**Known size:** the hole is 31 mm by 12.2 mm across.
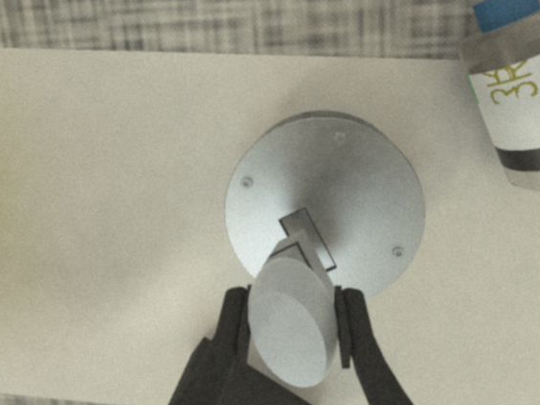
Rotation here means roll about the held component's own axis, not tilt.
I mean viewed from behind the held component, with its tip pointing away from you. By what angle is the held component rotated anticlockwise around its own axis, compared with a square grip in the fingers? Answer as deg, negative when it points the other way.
29
